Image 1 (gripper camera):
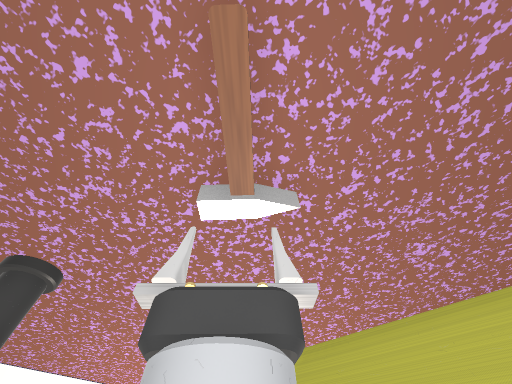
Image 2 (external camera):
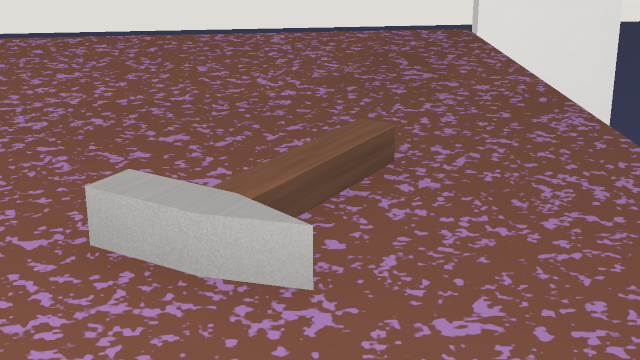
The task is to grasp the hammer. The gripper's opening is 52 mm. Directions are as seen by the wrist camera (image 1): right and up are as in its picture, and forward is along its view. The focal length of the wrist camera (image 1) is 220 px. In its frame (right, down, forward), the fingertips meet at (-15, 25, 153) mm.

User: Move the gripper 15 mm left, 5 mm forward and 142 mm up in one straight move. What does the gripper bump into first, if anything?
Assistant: Nothing
